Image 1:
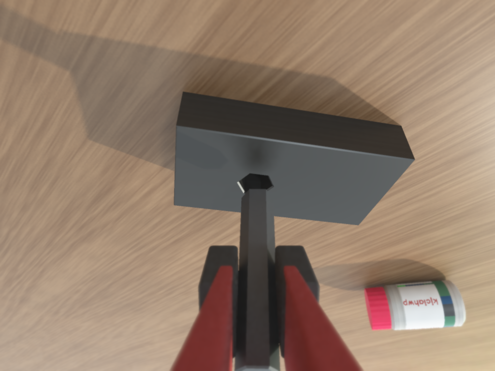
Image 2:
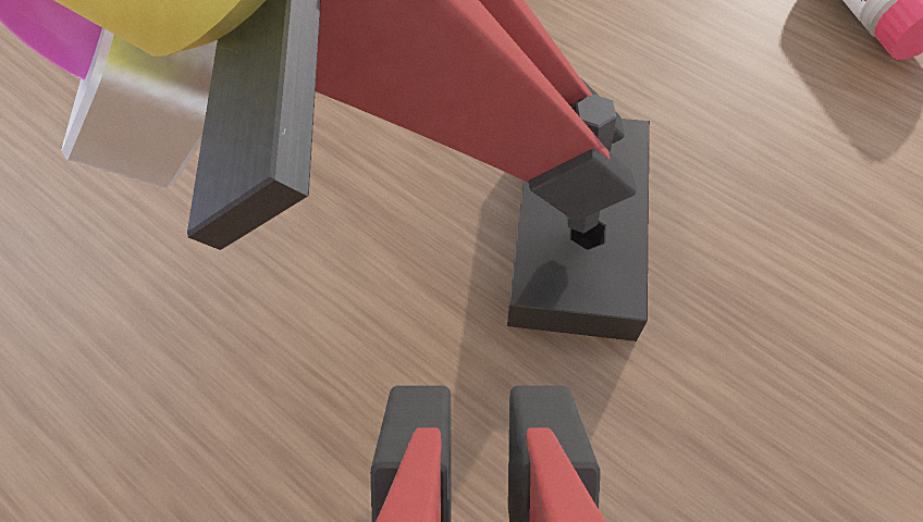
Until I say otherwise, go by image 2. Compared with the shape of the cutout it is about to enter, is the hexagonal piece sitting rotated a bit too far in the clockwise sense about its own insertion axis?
No

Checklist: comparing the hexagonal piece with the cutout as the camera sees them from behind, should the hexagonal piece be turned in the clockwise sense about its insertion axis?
Yes

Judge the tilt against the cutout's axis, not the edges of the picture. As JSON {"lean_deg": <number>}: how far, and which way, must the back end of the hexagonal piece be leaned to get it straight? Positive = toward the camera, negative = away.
{"lean_deg": -2}

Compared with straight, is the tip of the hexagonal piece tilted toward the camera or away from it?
The tip is tilted 2° away from the camera.

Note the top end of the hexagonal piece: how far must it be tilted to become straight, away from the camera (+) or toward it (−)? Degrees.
2°

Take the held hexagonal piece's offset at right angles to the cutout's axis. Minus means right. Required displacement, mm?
-3.1 mm

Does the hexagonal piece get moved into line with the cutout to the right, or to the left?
right

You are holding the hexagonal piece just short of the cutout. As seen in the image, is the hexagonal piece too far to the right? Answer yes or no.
No

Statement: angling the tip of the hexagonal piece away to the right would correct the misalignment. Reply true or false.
false

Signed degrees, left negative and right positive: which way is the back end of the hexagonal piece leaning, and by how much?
-3°

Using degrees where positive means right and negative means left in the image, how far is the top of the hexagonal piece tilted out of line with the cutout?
-3°
